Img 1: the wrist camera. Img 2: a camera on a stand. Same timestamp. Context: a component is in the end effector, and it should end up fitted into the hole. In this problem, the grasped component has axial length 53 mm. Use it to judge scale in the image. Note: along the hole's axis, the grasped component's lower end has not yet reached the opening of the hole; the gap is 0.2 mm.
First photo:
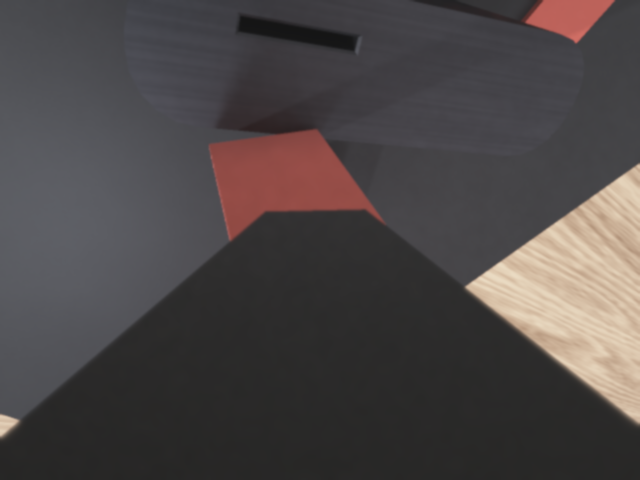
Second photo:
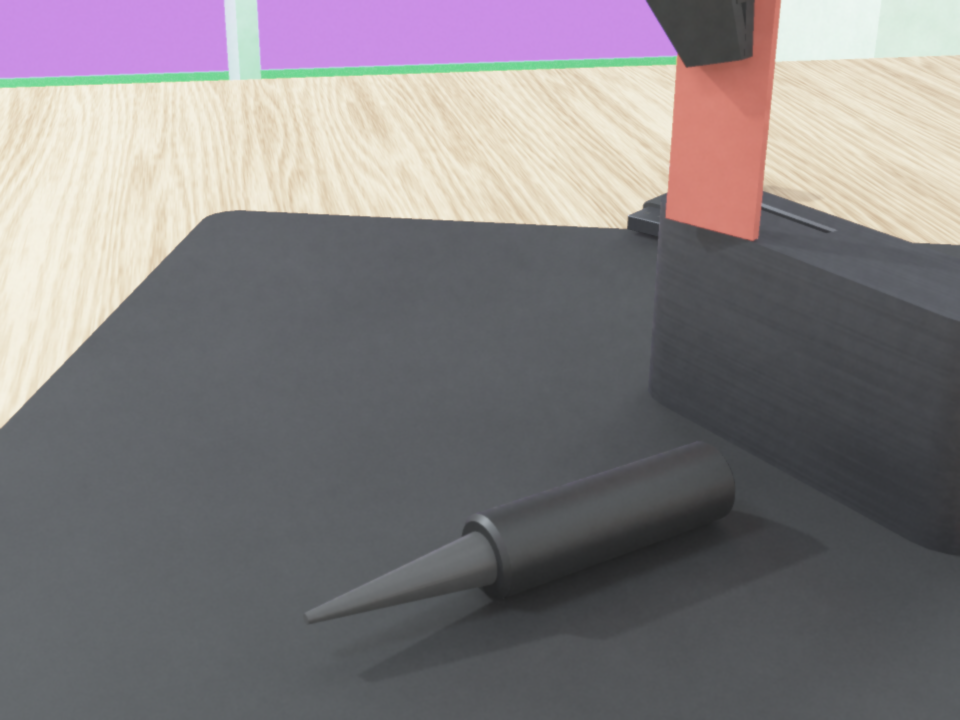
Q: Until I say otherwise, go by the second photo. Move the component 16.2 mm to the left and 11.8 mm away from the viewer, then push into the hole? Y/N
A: No. That move goes the wrong way. Twist the component 14° clockwise, as seen from its back end. Move the component 16.2 mm to the right and 11.8 mm away from the viewer. Then guide it straight in.
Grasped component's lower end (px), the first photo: [264, 141]
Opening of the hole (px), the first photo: [301, 35]
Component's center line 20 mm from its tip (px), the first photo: [287, 191]
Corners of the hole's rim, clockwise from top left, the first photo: [240, 16], [359, 37], [355, 52], [238, 32]
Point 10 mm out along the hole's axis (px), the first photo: [317, 49]
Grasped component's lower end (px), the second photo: [710, 228]
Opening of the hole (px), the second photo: [791, 217]
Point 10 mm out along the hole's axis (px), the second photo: [796, 171]
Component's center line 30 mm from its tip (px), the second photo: [723, 83]
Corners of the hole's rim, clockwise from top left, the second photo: [750, 205], [759, 203], [834, 230], [825, 232]
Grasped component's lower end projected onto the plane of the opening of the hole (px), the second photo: [710, 229]
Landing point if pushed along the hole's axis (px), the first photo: [264, 140]
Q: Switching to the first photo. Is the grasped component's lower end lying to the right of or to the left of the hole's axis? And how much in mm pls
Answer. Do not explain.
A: Left, 7.8 mm
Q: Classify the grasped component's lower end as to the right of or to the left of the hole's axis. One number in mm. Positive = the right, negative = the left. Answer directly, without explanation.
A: -7.8
